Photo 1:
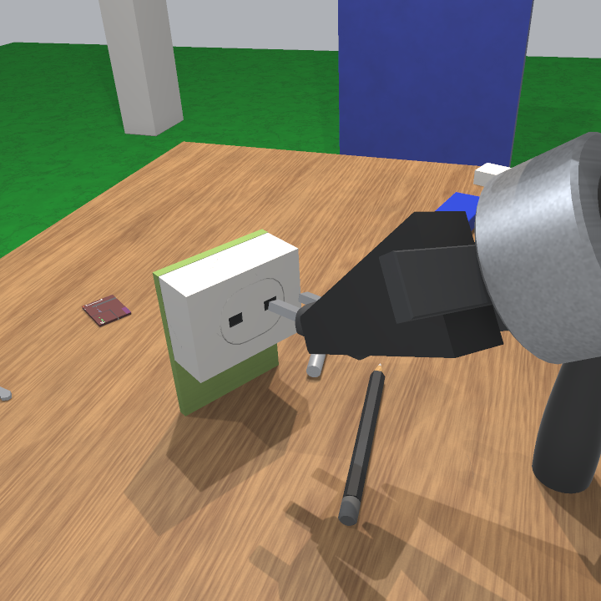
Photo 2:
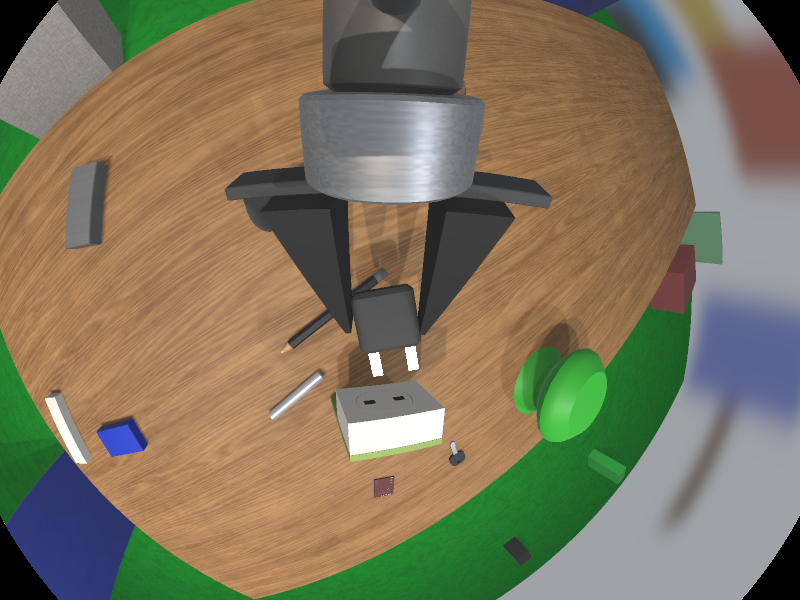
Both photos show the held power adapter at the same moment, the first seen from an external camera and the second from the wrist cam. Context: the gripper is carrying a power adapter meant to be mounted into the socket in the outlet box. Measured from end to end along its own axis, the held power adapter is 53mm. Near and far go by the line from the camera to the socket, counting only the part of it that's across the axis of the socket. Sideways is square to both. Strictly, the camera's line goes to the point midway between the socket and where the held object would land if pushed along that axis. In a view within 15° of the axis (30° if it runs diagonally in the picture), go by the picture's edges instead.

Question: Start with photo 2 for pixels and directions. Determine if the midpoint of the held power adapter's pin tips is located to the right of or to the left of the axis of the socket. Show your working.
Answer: Leading end at (396, 372), socket at (384, 400)
Gap along the axis ≈ 30.5 mm
Pushed straight in, it lands at (395, 414)
Its miss has a component of 10.9 px to the right
Scale that way ≈ 1.46 px/mm
Offset = 10.9 / 1.46 = 7.5 mm
Final answer: Right
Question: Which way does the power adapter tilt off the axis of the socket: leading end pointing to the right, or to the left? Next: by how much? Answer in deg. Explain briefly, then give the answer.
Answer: Leading end at (396, 372)
50 mm back along its center line: (381, 293)
If it were straight, that would be at (398, 291)
The difference has a component of 16.5 px to the left
At about 1.74 px/mm, that's 16.5 / 1.74 = 9.5 mm
Its back end leans asin(9.5 / 50) = 11° that way, so its leading end points to the right
Final answer: Right, 11 degrees
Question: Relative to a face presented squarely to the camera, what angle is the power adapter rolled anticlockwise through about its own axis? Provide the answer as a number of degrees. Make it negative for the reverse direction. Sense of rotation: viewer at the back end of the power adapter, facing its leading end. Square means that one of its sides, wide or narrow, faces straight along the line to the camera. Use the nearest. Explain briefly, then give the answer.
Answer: Across its leading end, its midline runs from (373, 375) to (418, 368)
Square to the camera, that would run from (373, 376) to (418, 367)
So it's rolled about 2° clockwise
Final answer: -2
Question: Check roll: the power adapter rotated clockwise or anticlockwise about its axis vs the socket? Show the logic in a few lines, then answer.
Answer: Across its leading end, its midline runs from (373, 375) to (418, 368)
Matched to the socket, that would run from (374, 378) to (416, 365)
So it's rolled about 18° clockwise
Final answer: Clockwise
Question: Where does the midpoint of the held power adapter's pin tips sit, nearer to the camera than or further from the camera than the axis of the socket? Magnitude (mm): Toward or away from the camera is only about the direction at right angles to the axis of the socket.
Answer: Nearer, 19.9 mm
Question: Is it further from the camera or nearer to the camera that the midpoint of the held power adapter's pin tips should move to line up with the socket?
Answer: Further
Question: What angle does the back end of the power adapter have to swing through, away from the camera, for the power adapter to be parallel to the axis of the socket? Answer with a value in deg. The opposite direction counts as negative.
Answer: 4
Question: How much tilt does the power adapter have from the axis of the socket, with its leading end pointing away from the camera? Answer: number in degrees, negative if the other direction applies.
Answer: 4
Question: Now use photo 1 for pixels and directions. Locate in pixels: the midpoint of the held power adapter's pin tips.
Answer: (287, 300)
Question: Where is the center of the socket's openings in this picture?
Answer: (253, 311)
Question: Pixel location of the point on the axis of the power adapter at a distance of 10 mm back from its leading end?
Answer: (304, 307)
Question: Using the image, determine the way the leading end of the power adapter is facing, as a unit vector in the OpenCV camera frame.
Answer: [-0.78, -0.31, 0.54]
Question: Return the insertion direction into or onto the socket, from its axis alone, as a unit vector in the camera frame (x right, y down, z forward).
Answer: [-0.64, -0.39, 0.66]
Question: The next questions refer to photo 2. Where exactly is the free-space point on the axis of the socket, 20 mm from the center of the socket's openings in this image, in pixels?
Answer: (384, 375)
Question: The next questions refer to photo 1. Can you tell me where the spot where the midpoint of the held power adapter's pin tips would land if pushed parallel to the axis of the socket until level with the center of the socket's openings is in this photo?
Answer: (248, 276)
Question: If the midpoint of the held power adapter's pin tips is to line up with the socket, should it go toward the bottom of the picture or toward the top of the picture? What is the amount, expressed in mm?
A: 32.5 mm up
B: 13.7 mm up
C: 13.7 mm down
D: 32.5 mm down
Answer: C
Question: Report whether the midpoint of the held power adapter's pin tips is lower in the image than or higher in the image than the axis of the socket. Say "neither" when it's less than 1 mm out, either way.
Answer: Higher
